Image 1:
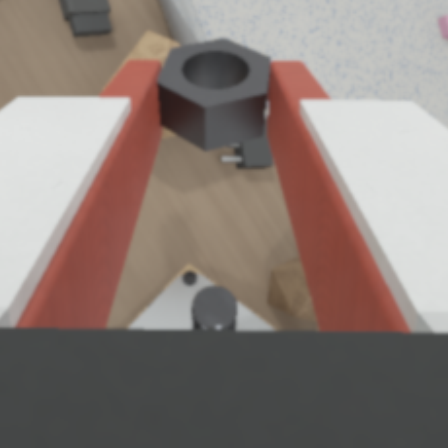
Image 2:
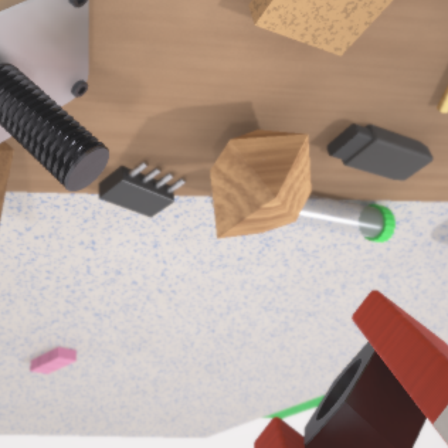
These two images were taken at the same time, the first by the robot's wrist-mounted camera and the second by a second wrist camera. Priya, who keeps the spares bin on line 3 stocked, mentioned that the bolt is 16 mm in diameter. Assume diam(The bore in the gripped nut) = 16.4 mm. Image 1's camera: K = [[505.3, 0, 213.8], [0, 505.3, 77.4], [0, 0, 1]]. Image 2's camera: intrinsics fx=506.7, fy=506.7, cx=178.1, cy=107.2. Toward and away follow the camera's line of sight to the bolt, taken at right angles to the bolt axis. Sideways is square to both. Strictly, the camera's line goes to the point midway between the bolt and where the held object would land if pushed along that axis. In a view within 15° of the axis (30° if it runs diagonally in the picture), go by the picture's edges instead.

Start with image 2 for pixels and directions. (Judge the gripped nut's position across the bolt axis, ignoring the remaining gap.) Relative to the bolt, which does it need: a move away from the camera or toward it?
toward
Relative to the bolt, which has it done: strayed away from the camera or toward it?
away
